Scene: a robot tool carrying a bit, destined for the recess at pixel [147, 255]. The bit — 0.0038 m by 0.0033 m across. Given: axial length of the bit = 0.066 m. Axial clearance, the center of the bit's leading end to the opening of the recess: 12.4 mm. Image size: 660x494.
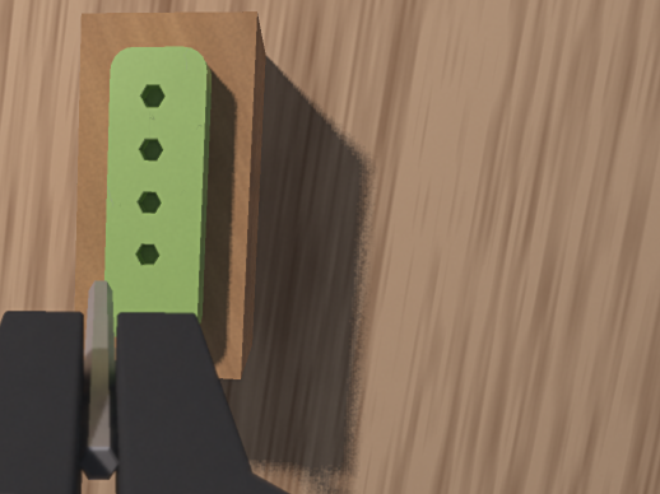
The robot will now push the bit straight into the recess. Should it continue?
Not yet. Swing the bit's tail end 12 degrees left and 9 degrees up in the image, pivoting on its tip. Shift the bit 5.6 mm right and 5.1 mm up in the image. Then push it straight in.
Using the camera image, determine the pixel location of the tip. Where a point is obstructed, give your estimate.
[100, 290]
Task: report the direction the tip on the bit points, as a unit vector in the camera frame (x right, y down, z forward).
[-0.02, -0.27, 0.96]
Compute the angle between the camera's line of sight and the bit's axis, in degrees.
14
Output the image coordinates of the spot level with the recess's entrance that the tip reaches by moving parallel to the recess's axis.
[115, 284]
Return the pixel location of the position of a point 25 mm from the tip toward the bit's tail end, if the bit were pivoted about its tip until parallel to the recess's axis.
[61, 306]
